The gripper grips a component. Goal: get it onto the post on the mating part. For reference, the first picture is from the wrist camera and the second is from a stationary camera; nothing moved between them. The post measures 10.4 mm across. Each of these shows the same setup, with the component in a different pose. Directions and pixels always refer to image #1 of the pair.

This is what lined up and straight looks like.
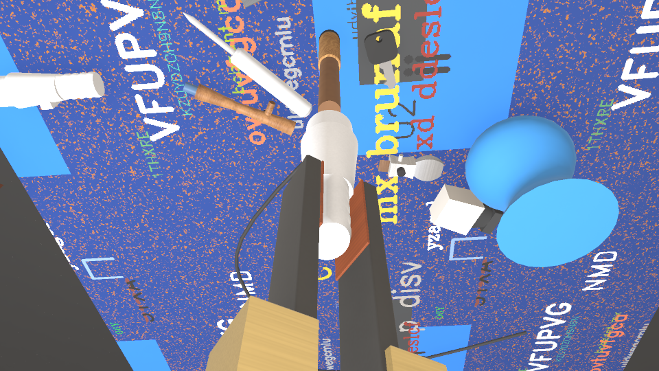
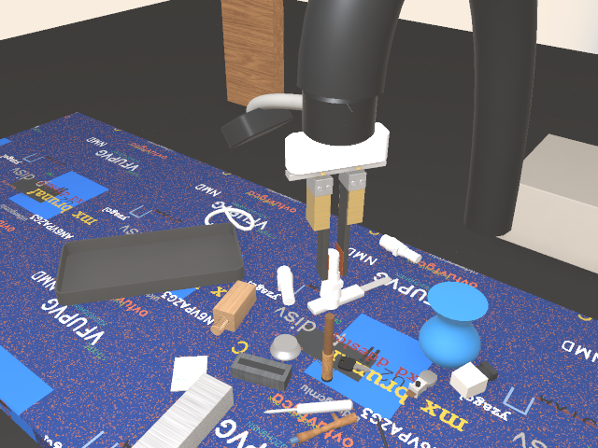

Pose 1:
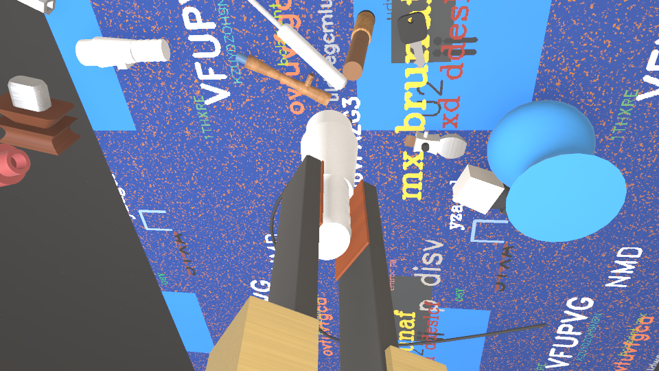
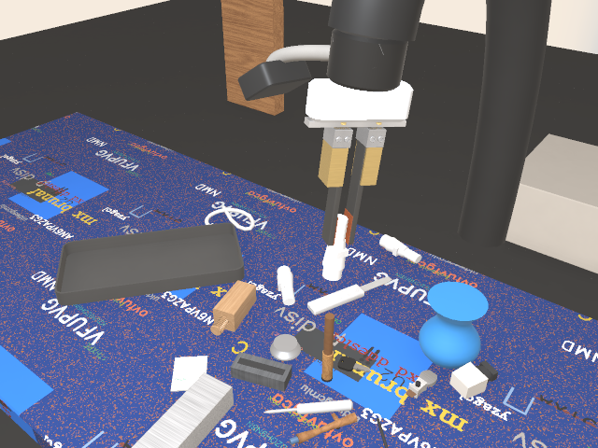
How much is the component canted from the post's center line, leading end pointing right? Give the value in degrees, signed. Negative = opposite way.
-8
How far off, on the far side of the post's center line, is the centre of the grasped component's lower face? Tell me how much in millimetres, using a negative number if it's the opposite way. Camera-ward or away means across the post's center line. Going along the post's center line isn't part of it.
+4

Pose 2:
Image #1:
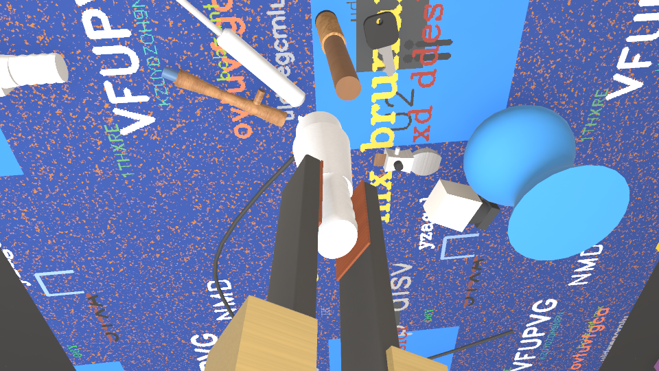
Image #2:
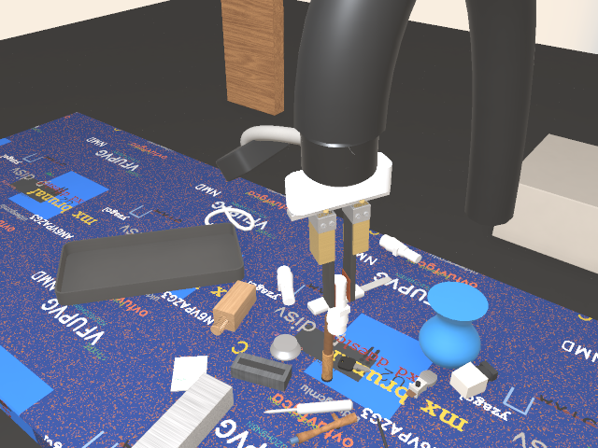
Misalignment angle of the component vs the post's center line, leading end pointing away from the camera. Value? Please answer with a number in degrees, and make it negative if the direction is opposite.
0
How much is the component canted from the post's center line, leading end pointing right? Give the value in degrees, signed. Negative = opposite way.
0
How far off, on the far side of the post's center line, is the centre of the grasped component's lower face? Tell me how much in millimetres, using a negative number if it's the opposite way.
+15

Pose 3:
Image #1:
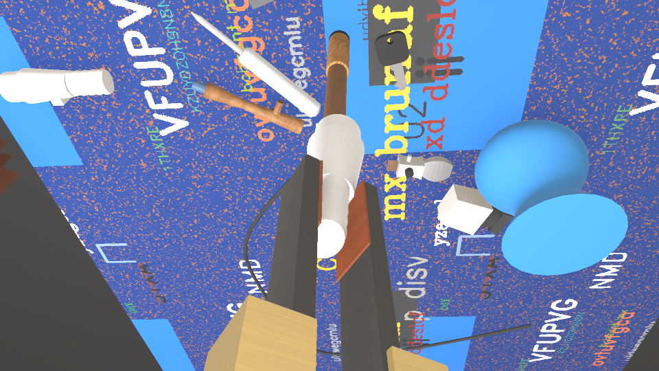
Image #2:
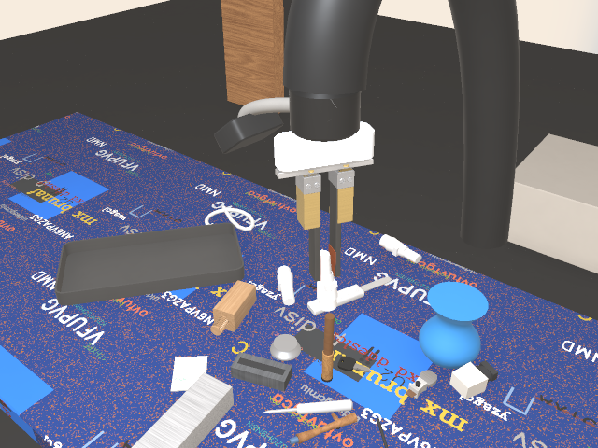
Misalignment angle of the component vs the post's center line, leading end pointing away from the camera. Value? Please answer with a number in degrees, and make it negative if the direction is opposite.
+6
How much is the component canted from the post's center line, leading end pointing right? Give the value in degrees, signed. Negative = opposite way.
+2
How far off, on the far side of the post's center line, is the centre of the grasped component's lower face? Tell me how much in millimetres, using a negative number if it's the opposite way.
-4

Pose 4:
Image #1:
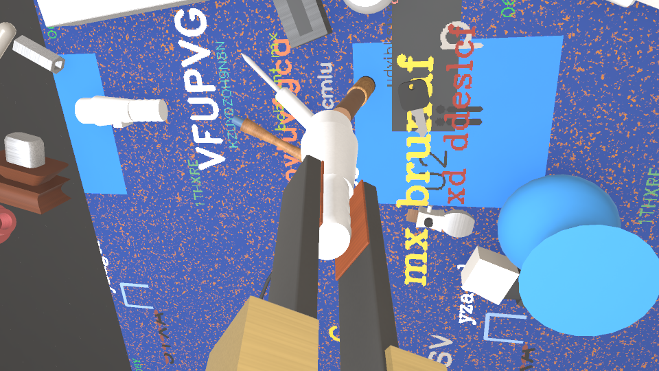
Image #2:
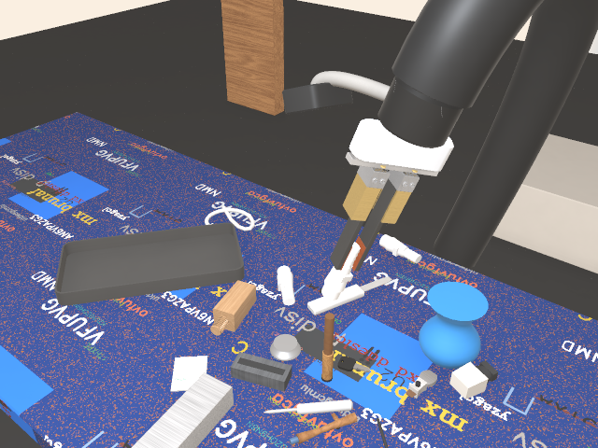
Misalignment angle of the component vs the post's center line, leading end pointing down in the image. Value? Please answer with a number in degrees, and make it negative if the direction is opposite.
-15
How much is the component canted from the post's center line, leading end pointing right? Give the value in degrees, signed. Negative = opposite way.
-11
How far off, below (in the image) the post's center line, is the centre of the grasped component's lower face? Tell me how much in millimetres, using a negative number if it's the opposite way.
-2
